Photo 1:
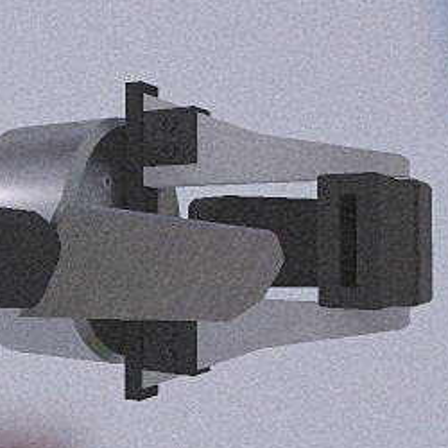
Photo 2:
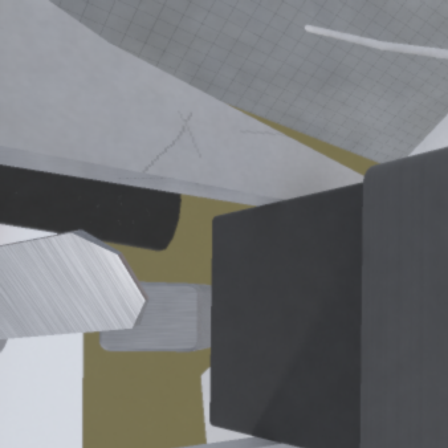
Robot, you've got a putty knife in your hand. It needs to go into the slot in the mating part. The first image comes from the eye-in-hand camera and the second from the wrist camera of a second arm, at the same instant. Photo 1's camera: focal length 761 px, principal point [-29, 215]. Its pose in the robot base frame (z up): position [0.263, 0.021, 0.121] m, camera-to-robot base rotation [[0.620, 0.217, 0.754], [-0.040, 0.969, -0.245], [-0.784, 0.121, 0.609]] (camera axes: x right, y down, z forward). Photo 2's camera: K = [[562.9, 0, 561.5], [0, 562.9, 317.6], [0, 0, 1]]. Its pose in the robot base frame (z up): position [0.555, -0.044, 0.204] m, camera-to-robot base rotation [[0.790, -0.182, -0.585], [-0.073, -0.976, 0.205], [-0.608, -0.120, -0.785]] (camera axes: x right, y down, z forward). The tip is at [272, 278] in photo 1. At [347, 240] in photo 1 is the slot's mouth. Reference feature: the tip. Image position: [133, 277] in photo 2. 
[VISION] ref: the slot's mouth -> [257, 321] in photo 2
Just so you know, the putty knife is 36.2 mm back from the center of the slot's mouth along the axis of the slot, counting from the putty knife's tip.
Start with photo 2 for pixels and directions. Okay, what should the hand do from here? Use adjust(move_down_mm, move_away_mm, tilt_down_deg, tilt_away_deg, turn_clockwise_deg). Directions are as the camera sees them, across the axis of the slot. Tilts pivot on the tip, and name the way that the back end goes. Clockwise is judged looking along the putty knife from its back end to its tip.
adjust(8.9, 5.0, -2, 14, -30)

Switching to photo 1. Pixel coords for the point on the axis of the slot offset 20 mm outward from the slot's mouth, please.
[323, 240]

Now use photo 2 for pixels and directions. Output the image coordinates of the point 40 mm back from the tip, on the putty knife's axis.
[15, 293]

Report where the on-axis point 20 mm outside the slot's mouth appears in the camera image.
[203, 320]

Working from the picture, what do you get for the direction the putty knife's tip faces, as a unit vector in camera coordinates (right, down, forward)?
[0.93, -0.06, -0.37]

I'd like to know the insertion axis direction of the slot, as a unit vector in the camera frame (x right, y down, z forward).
[0.81, 0.00, -0.58]

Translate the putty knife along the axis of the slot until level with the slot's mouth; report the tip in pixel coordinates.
[219, 267]

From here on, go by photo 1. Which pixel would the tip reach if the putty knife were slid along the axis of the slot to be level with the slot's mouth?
[322, 274]

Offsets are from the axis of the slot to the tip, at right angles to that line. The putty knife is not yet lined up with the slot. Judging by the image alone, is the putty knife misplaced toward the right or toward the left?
Toward the left

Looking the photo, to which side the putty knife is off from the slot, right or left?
Left
